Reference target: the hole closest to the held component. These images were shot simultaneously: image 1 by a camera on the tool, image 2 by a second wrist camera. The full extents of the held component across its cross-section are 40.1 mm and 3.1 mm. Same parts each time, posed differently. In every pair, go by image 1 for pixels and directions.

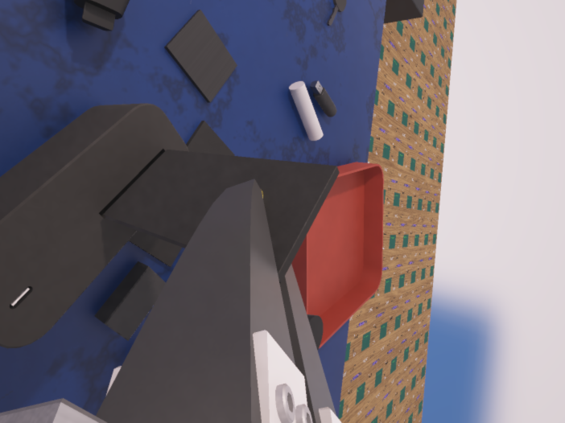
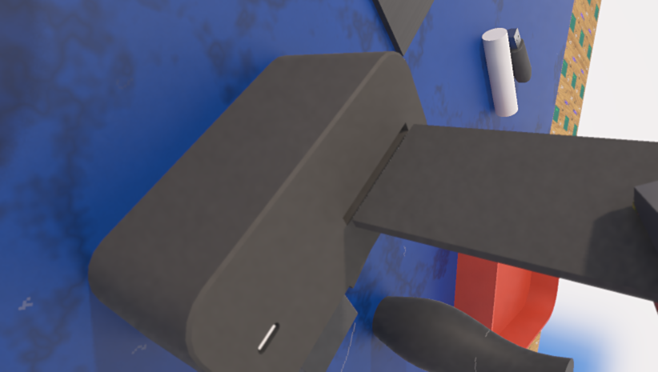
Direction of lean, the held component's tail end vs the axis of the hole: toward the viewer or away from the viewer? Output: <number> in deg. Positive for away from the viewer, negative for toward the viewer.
0
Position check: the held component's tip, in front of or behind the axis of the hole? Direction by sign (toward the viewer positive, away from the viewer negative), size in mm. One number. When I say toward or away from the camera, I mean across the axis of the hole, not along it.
0.0
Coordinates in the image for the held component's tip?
x=139, y=181

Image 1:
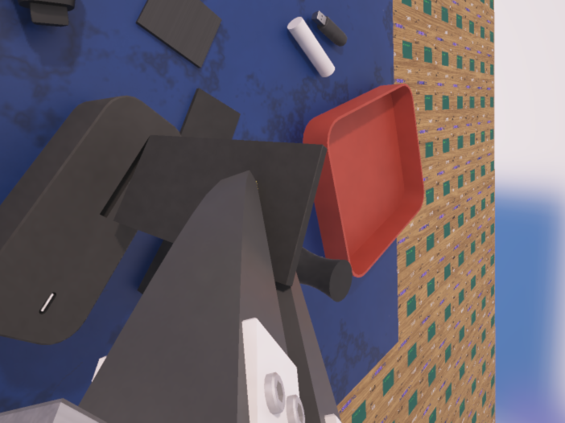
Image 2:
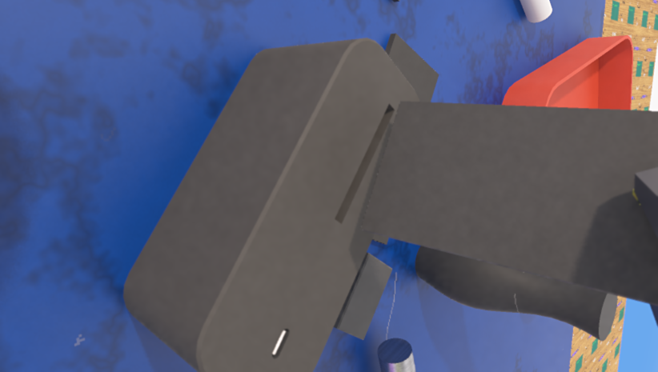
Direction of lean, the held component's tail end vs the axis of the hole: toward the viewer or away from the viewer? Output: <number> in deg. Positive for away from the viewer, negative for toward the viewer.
+6
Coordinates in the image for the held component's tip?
x=135, y=177
